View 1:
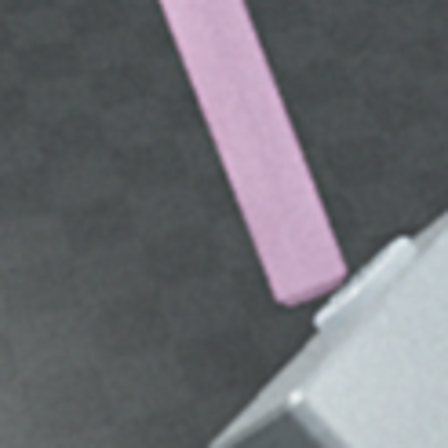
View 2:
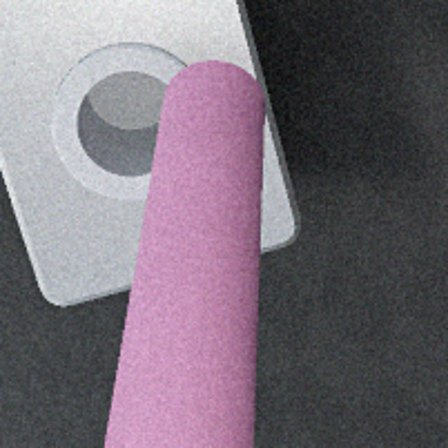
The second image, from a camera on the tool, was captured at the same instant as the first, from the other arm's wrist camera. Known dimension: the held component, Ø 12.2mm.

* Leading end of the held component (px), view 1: (315,294)
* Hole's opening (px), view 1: (358,279)
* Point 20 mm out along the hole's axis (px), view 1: (272,186)
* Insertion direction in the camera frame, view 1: [0.69, 0.73, 0.03]
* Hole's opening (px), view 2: (130,124)
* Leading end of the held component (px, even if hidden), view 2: (214,98)
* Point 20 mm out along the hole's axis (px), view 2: (129,164)
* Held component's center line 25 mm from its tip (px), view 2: (201,225)
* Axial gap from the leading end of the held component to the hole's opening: 2.6 mm
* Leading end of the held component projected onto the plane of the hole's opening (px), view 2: (213,94)
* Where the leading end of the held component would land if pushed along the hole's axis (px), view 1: (325,305)
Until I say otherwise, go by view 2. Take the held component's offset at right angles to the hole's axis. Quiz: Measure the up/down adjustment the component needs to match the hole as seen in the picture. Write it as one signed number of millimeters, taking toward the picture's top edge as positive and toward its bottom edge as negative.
-3.8 mm
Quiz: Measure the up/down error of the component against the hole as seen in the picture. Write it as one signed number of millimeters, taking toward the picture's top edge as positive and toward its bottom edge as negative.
+3.8 mm
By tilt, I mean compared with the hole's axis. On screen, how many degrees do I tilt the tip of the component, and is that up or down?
21°, down
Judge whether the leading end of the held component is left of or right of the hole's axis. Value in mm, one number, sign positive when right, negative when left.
10.2
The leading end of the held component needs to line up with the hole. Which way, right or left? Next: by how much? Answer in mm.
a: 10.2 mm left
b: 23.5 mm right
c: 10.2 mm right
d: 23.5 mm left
a
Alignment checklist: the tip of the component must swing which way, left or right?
left
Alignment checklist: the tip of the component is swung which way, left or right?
right
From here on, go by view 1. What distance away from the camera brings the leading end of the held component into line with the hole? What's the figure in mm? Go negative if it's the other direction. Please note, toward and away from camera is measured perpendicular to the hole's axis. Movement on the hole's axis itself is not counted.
-8.6
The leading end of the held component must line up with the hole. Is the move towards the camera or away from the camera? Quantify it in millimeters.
8.6 mm towards
